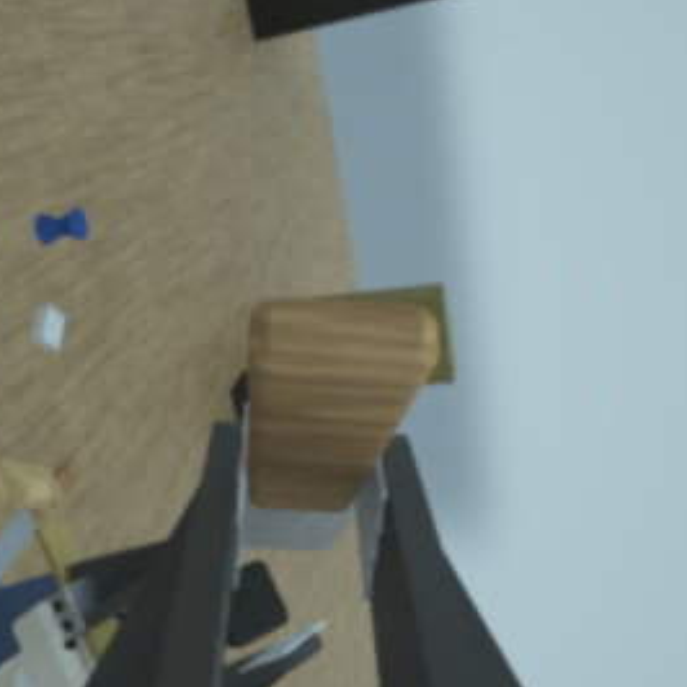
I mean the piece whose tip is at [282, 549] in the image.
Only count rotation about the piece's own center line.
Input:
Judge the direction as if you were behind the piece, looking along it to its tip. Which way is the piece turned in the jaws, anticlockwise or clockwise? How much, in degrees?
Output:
1 degree anticlockwise
